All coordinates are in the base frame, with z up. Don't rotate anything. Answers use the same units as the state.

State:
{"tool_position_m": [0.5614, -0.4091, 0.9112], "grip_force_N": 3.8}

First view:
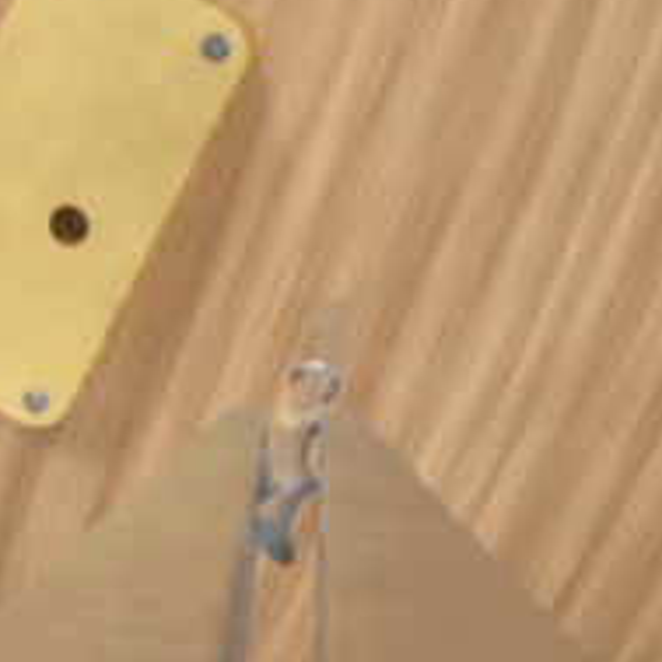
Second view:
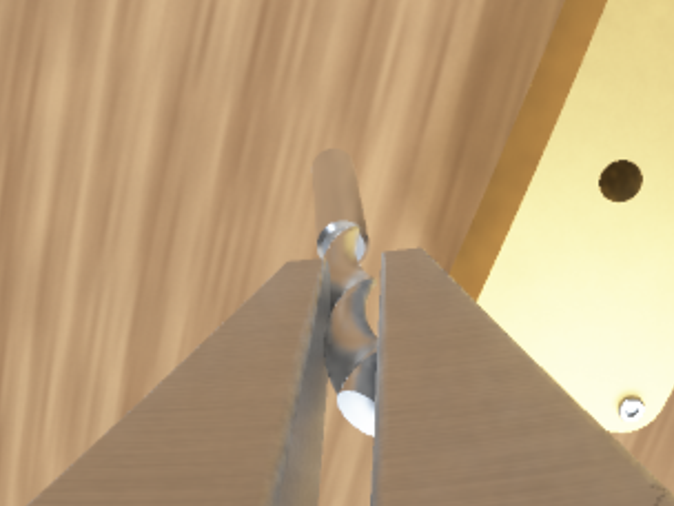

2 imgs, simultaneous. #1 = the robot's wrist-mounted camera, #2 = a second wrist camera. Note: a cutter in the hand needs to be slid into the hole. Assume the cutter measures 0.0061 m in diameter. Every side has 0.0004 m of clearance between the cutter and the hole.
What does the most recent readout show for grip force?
3.8 N

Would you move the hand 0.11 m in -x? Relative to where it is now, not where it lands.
[-0.1100, 0.0000, 0.0000]
